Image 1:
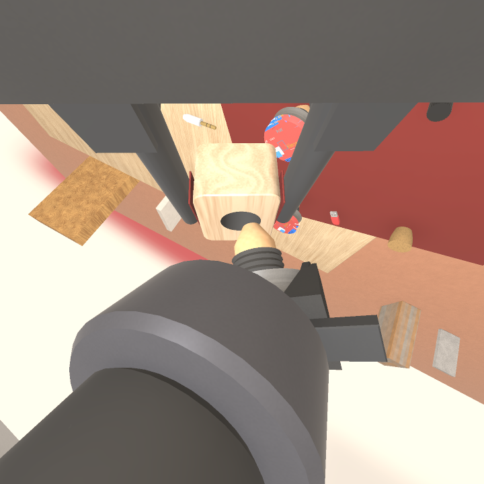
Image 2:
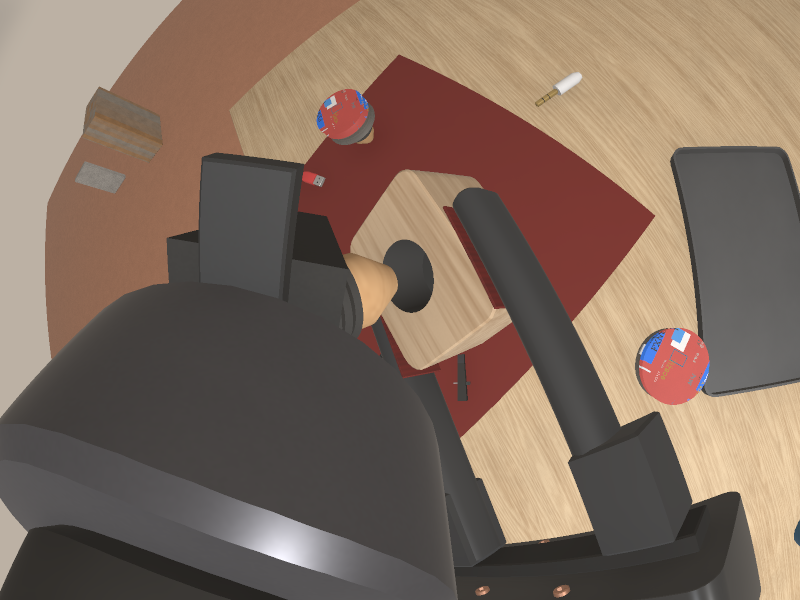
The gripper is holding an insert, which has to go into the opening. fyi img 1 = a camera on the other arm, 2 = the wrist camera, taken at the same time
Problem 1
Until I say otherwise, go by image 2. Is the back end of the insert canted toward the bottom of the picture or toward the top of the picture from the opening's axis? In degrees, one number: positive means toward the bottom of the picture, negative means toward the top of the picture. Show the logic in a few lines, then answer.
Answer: Leading end at (387, 280)
10 mm back along its center line: (366, 286)
If it were straight, that would be at (367, 283)
The difference has a component of 2.9 px toward the bottom of the picture
At about 2.66 px/mm, that's 2.9 / 2.66 = 1.1 mm
Its back end leans asin(1.1 / 10) = 6° that way, so its leading end points toward the top of the picture
Final answer: 6
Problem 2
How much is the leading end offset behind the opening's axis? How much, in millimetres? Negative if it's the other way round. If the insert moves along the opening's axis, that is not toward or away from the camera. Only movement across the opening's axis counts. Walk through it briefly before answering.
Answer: Image 2: leading end at (387, 280), opening at (406, 276)
Image 1: leading end at (251, 227), opening at (240, 221)
Let g be the gap along the axis, d the offset away from image 2's camera, and s the offset downward in image 2
s ≈ 0.1 mm
In image 2 it looks 7.5 mm out along the axis: 0.73 g + 0.68 d = 7.5
In image 1 it looks 7.3 mm across the axis (right is positive): 0.88 d + 0.48 s = 7.3
Solving: g = 2.6 mm, d = 8.2 mm
Final answer: 8.2
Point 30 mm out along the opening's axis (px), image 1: (241, 262)
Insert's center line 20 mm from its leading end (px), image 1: (255, 252)
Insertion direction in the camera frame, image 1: [-0.02, -0.92, 0.39]
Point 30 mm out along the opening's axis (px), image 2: (340, 288)
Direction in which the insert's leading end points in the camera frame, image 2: [0.75, -0.28, 0.60]
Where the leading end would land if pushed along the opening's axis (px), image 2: (392, 279)
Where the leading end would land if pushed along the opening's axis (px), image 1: (251, 224)
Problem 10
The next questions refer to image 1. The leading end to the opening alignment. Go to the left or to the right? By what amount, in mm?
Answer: 7.2 mm left
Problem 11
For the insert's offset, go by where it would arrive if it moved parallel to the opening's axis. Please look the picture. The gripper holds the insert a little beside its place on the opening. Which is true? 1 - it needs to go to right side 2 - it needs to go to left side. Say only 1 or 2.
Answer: 2
